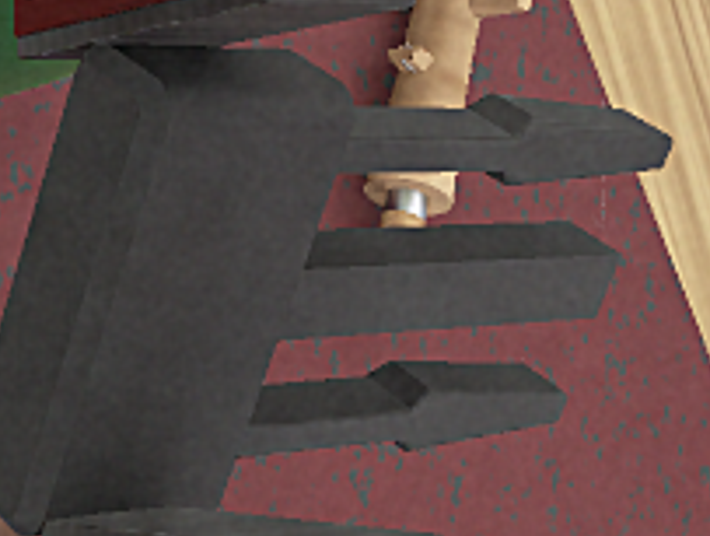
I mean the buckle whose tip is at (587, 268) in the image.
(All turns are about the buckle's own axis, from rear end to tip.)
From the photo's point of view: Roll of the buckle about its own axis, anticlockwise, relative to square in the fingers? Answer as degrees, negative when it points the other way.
-30.2

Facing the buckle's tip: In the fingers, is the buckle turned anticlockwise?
Yes
